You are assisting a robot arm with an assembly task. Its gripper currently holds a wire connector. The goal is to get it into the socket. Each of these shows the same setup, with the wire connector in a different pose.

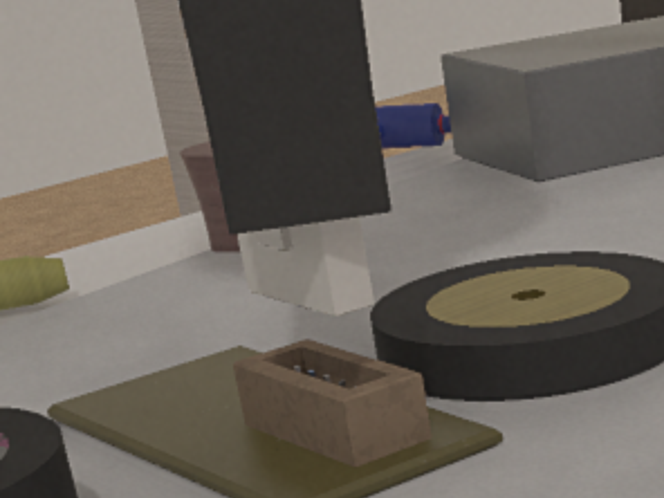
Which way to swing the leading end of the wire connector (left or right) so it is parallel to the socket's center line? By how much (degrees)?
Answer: 0°

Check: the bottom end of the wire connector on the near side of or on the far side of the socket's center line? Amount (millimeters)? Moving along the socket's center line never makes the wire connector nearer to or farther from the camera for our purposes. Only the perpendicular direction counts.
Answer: 0.1 mm to the near side

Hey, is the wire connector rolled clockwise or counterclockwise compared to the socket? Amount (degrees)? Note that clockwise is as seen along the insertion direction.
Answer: 0°
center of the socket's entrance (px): x=324, y=366

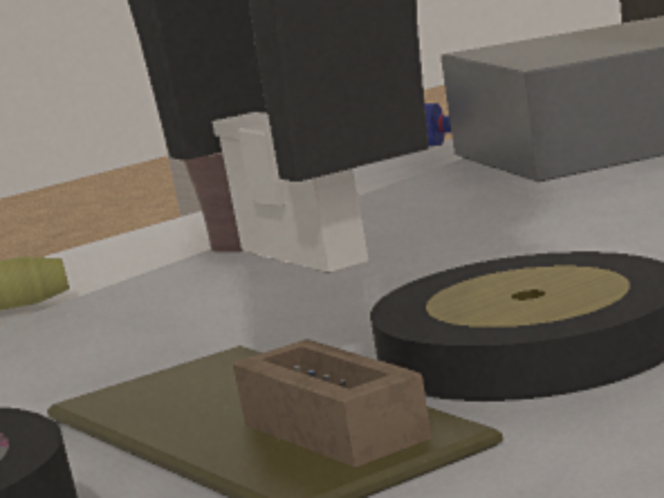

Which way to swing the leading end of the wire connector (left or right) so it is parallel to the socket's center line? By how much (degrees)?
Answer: 0°

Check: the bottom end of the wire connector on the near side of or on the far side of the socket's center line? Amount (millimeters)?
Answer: 0.0 mm

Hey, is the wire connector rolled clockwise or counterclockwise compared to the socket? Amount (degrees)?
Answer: 0°
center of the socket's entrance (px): x=324, y=366

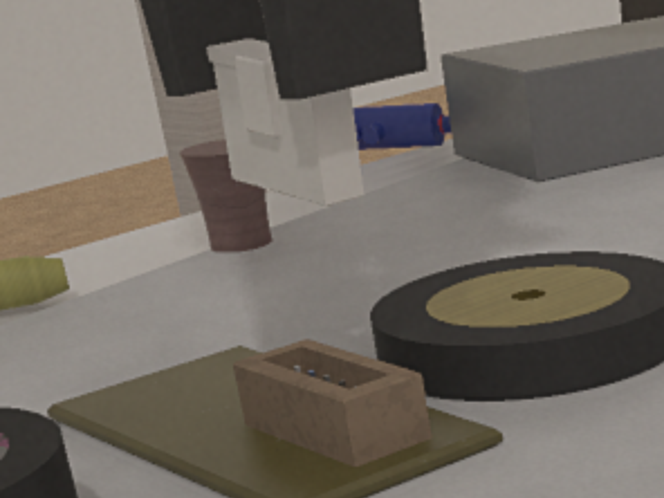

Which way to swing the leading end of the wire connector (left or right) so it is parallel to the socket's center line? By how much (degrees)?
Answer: 2° right

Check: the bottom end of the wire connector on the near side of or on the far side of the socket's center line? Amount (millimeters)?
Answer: 3.6 mm to the far side

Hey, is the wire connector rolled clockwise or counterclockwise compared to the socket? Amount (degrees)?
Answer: 2° counterclockwise
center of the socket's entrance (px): x=324, y=366

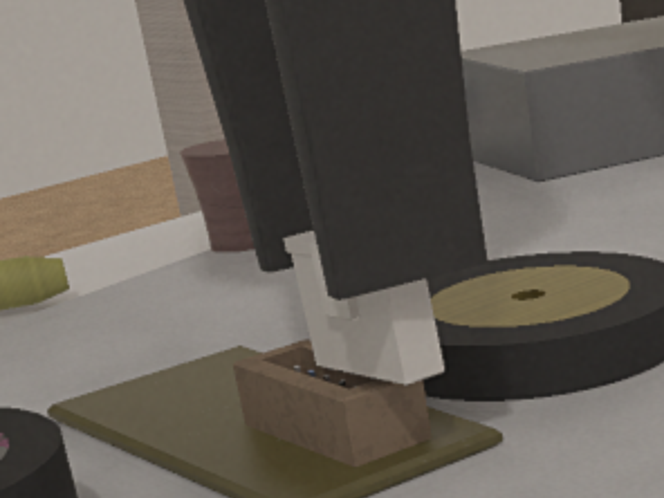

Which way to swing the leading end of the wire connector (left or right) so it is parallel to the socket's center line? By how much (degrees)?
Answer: 2° left

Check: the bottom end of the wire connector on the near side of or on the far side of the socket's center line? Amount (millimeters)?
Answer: 11.3 mm to the near side

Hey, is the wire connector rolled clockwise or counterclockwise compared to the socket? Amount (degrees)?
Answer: 1° clockwise
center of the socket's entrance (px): x=324, y=366

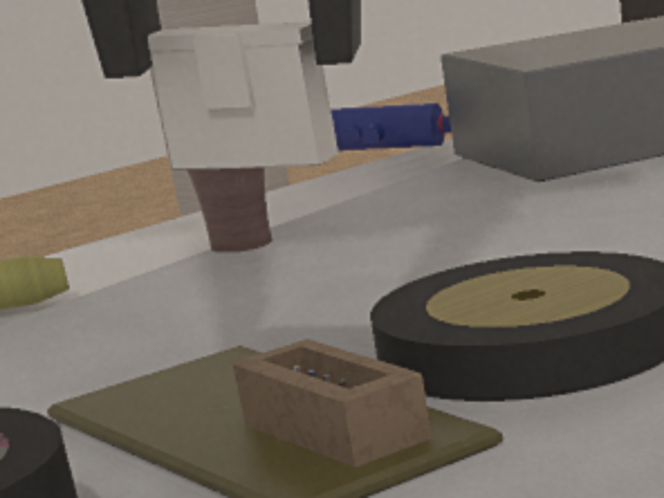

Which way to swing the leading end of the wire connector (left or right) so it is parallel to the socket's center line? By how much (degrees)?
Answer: 0°

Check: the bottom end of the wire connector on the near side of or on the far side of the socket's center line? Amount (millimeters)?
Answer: 11.7 mm to the far side

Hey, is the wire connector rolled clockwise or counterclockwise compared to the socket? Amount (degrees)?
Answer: 32° counterclockwise
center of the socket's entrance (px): x=324, y=366

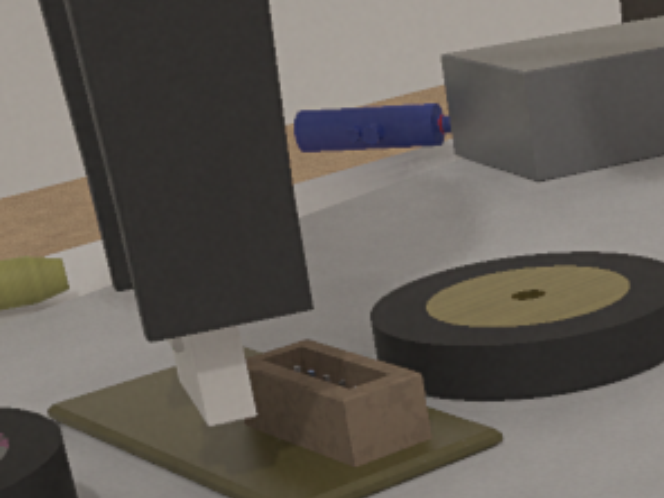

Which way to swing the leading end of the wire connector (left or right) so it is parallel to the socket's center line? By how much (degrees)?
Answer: 0°

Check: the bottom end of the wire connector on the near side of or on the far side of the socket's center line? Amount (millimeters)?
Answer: 8.4 mm to the near side

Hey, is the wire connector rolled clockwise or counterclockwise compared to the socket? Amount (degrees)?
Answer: 19° clockwise
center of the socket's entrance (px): x=324, y=366

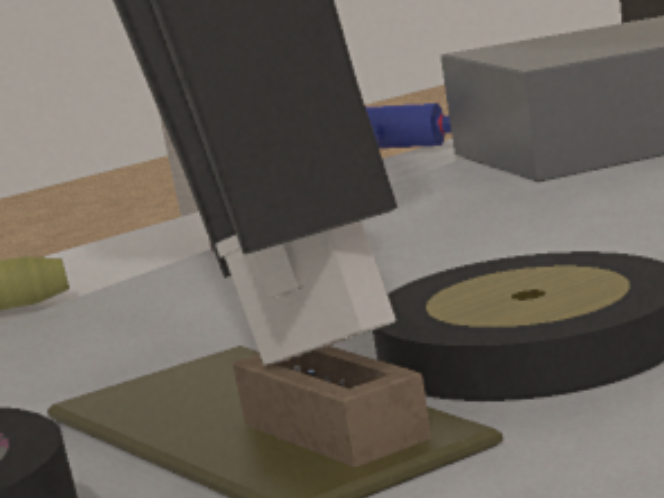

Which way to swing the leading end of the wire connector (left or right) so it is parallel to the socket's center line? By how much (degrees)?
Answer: 9° left

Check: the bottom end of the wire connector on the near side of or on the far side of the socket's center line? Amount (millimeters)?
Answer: 3.3 mm to the near side

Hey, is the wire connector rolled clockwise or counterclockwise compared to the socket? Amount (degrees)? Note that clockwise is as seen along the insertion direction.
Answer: 11° counterclockwise
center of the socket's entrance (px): x=324, y=366

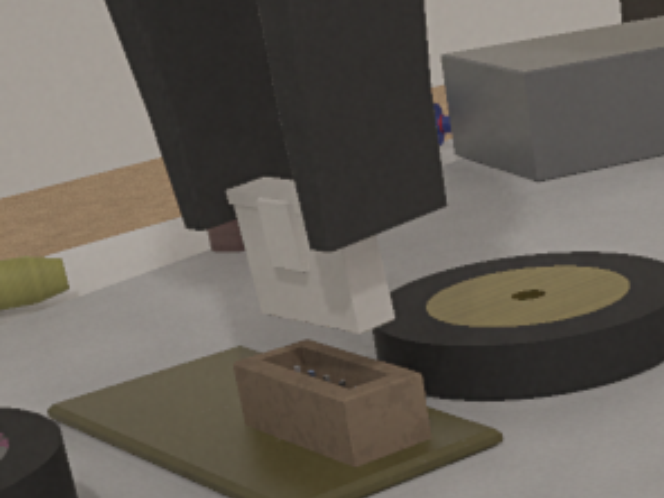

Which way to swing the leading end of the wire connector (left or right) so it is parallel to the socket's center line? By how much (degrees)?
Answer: 3° left

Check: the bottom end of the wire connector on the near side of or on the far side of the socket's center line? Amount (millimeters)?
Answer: 1.4 mm to the far side

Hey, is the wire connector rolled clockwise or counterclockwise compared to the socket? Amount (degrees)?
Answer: 5° counterclockwise
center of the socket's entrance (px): x=324, y=366
